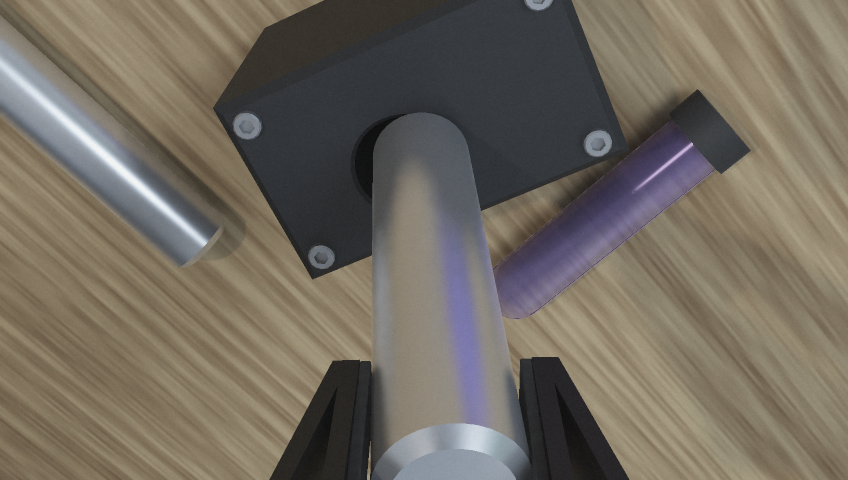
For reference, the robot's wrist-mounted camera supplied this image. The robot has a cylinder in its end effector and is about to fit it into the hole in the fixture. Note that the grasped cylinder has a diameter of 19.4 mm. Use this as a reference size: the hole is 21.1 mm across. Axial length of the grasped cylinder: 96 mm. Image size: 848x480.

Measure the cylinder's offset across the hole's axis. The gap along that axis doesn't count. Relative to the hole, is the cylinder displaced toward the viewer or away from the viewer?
Toward the viewer
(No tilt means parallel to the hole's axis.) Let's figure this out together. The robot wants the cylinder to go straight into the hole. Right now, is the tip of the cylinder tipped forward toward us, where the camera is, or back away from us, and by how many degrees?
Forward toward us, 3 degrees.
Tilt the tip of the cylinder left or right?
Right
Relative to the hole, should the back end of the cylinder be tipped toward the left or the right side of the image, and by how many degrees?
Toward the left side, 3 degrees
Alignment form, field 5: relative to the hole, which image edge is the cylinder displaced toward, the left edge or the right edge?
Right edge
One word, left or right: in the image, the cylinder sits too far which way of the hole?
right
